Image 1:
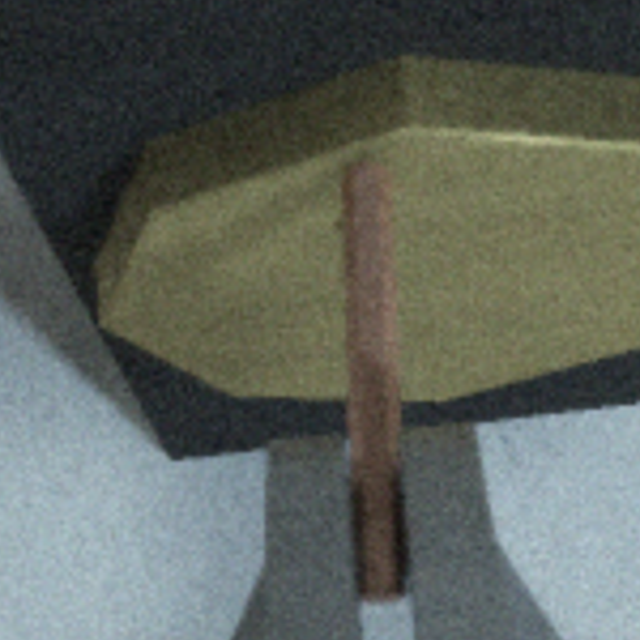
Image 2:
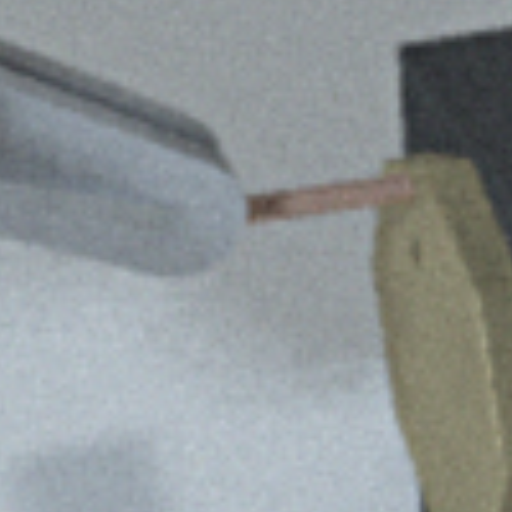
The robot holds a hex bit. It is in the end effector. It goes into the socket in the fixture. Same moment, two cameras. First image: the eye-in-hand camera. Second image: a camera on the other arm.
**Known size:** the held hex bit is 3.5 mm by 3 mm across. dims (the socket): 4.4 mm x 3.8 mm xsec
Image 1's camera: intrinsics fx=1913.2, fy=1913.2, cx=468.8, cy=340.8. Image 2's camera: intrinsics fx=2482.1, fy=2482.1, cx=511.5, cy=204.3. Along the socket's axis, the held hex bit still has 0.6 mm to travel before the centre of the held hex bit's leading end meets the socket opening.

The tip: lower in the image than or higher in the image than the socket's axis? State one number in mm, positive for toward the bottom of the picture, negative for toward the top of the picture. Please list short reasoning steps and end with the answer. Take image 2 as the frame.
Tip at [410, 186], socket at [416, 249]
Gap along the axis ≈ 0.6 mm
Pushed straight in, it lands at [416, 185]
Its miss has a component of 62.3 px toward the top of the picture
Scale that way ≈ 8.36 px/mm
Offset = 62.3 / 8.36 = 7.5 mm
Answer: -7.5
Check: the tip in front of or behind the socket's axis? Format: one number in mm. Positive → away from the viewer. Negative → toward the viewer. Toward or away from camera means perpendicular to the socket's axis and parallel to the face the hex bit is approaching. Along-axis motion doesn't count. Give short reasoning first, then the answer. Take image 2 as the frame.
Image 2: tip at [410, 186], socket at [416, 249]
Image 1: tip at [366, 171], socket at [359, 222]
Let g be the gap along the axis, d the offset away from image 2's camera, and s the offset downward in image 2
s ≈ -7.5 mm
In image 2 it looks -0.7 mm out along the axis: 0.97 g + 0.24 d = -0.7
In image 1 it looks 0.9 mm across the axis (right is positive): -0.86 d + 0.51 s = 0.9
Solving: g = 0.6 mm, d = -5.5 mm
Answer: -5.5
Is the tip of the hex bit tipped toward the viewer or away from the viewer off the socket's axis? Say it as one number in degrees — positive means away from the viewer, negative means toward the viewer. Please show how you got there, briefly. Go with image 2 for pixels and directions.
If it were straight, the hex bit would be seen about 76° from end-on
It's seen about 79° from end-on
Its rear end leans 79 - 76 = 3° away from the viewer, so its tip points toward the viewer
Answer: -3
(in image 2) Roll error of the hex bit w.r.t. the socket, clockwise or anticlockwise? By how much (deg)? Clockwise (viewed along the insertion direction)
Unclear from this view: probably between 17 degrees clockwise and 17 degrees anticlockwise. I'd look again from closer, or from another side.
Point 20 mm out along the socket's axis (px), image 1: [386, 479]
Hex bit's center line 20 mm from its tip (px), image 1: [375, 445]
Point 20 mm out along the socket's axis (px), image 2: [255, 278]
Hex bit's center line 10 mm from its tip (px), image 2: [328, 198]
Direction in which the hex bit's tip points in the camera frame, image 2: [0.96, -0.14, 0.23]
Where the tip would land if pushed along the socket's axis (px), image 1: [365, 163]
